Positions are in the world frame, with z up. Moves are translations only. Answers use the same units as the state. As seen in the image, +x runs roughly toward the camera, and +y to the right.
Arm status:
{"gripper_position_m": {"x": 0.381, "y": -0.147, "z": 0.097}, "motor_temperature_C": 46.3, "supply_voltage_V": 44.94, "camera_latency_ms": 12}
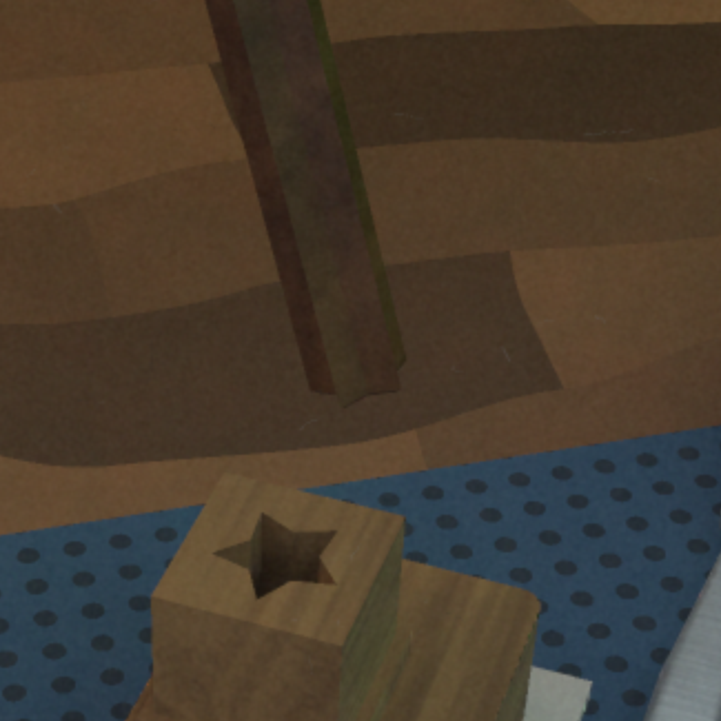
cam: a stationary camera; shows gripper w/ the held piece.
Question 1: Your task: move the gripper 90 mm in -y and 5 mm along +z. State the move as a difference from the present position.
{"x": 0.000, "y": -0.090, "z": 0.005}
